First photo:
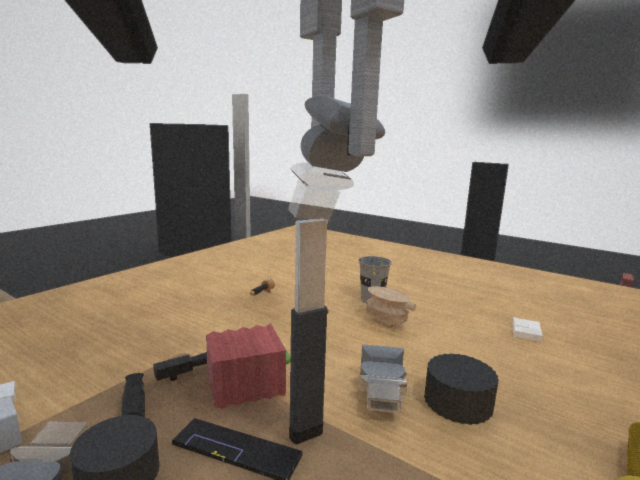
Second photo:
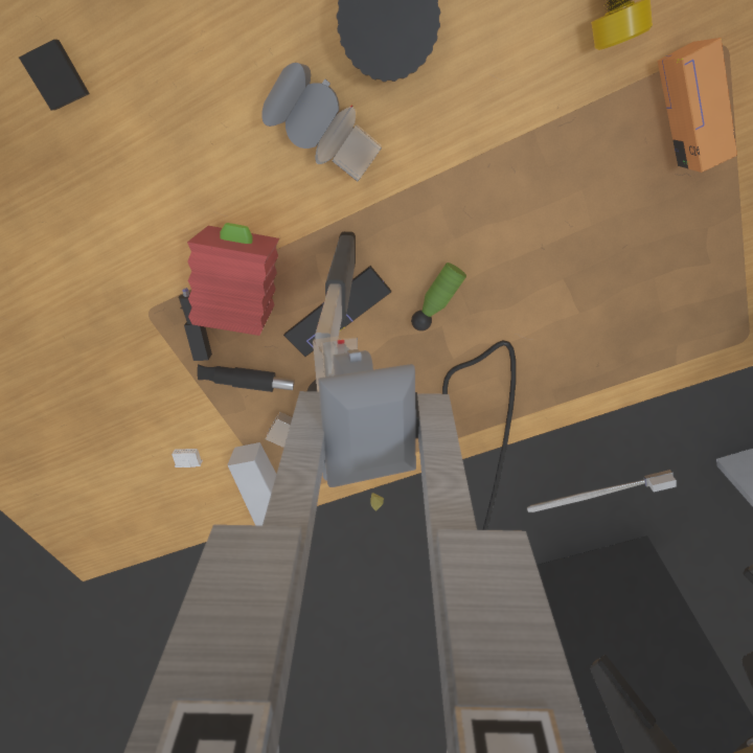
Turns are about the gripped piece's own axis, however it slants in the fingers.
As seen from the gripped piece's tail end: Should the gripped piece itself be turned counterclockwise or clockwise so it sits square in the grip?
Clockwise

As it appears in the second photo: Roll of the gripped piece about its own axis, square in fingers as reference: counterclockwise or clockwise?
Counterclockwise

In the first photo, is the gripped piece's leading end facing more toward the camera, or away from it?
Away

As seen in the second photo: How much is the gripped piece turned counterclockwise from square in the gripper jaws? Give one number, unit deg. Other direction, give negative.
3

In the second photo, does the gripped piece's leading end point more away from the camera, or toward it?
Away
